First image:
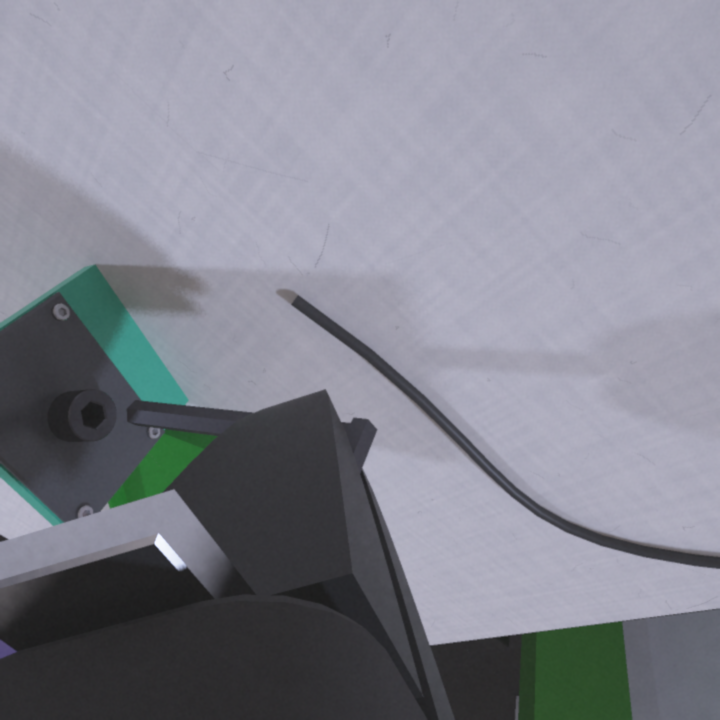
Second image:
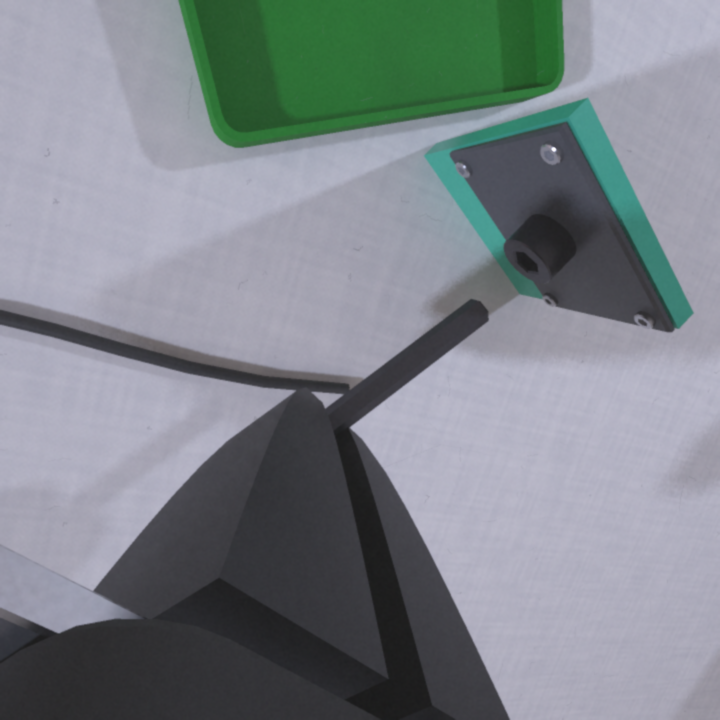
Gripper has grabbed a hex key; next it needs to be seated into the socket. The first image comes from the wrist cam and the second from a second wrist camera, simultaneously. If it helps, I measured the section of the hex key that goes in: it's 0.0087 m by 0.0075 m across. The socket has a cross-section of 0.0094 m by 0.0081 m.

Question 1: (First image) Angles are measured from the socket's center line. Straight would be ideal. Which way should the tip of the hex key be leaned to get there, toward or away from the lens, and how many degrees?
Away from the lens, 6°
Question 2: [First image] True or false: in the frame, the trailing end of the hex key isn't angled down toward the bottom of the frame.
False
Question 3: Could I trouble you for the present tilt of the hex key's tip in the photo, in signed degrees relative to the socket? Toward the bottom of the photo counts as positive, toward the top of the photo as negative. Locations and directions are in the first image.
-8°
